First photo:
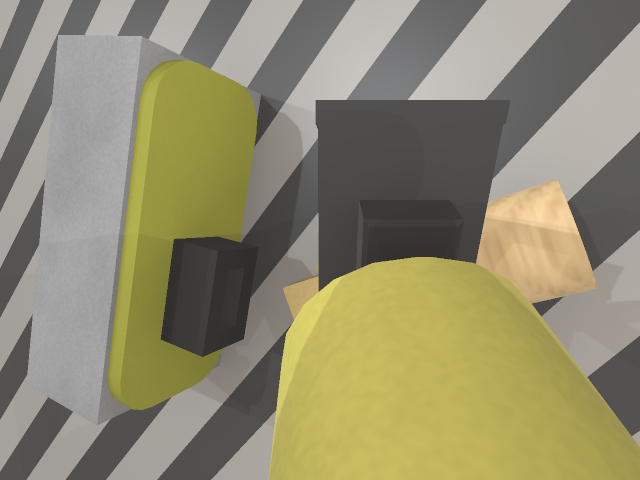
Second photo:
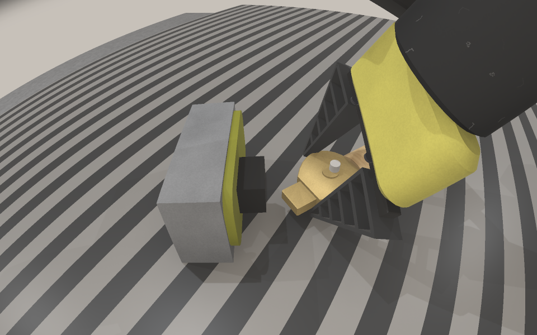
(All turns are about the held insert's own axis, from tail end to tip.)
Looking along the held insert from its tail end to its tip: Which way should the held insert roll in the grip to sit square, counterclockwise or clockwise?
Counterclockwise
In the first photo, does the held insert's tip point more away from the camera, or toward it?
Away
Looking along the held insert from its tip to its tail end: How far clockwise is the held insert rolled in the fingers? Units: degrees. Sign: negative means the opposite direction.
-19
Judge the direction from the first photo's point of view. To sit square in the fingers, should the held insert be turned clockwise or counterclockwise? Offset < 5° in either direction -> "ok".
Counterclockwise
